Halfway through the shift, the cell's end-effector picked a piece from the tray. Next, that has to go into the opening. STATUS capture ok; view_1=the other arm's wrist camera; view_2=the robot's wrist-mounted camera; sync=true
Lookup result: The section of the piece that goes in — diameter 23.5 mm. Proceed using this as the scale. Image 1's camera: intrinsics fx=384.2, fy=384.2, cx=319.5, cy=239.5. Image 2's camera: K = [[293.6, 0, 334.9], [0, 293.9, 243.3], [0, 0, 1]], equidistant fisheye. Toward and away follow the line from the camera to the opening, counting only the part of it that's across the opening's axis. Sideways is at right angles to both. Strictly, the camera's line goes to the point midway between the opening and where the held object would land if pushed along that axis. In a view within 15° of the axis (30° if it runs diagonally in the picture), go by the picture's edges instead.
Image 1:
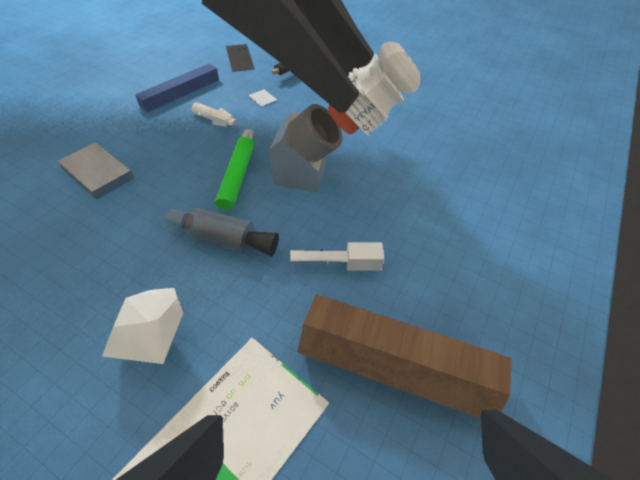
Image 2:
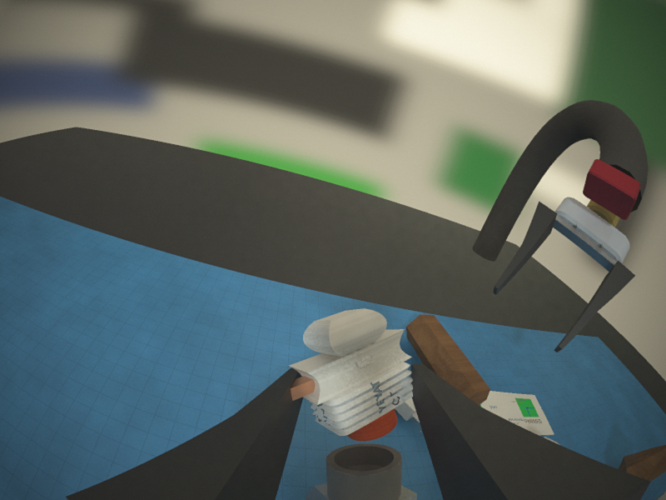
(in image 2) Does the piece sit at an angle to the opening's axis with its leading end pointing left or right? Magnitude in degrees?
14 deg right
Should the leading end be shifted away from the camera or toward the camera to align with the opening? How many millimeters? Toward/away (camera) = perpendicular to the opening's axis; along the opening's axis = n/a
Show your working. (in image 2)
Image 2: leading end at [372, 427], opening at [363, 457]
Image 1: leading end at [340, 120], opening at [325, 125]
Let g be the gap along the axis, d the offset away from image 2's camera, and s the offset to the right in image 2
s ≈ 3.7 mm
In image 2 it looks 14.0 mm out along the axis: 0.89 g + 0.45 d - 0.01 s = 14.0
In image 1 it looks 2.9 mm across the axis (down is positive): 0.97 d - 0.25 s = 2.9
Solving: g = 13.8 mm, d = 3.9 mm
=> 3.9 mm toward
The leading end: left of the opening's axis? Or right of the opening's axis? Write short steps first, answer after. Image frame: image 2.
Leading end at [372, 427], opening at [363, 457]
Gap along the axis ≈ 13.7 mm
Pushed straight in, it lands at [372, 453]
Its miss has a component of 8.3 px right
Scale that way ≈ 2.27 px/mm
Offset = 8.3 / 2.27 = 3.7 mm
=> Right
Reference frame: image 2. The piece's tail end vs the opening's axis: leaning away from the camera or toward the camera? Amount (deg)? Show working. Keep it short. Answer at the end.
If it were straight, the piece would be seen about 69° from end-on
It's seen about 61° from end-on
Its tail end leans 69 - 61 = 8° toward the camera, so its leading end points away from the camera
=> 8 deg toward
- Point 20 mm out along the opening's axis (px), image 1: [347, 109]
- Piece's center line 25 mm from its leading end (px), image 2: [357, 378]
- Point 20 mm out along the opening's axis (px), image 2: [363, 417]
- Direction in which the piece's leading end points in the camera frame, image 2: [0.27, 0.95, -0.13]
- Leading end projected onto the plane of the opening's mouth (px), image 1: [325, 131]
